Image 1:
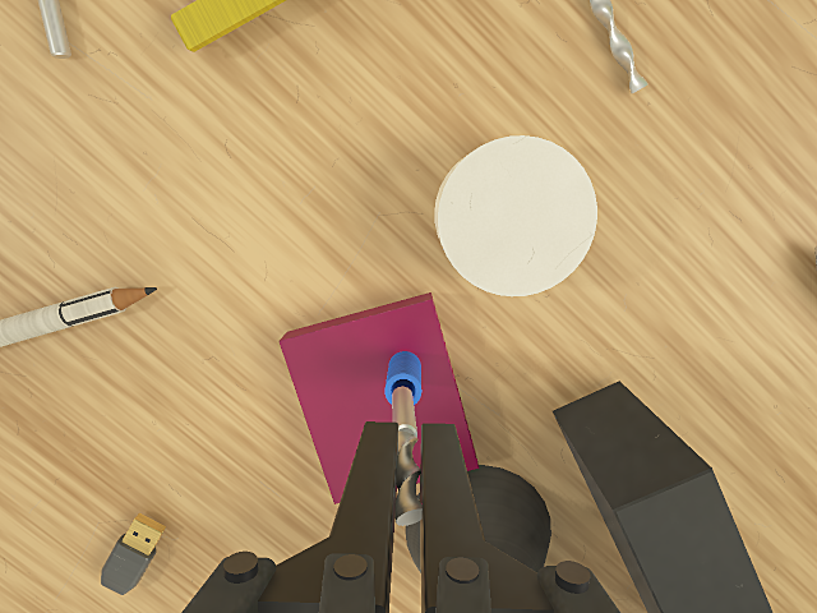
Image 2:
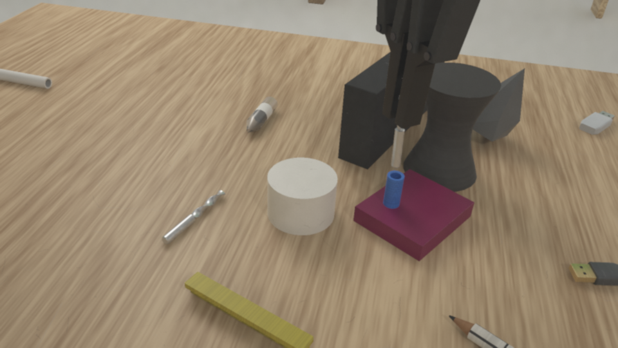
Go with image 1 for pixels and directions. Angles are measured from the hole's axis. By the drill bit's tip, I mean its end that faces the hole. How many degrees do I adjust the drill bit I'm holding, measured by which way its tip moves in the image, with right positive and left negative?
3°

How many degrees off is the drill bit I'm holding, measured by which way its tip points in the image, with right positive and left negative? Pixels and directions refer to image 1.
-3°

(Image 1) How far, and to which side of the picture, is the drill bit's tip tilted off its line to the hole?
3° to the left

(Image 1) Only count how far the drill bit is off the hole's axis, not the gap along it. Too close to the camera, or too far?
Too close.
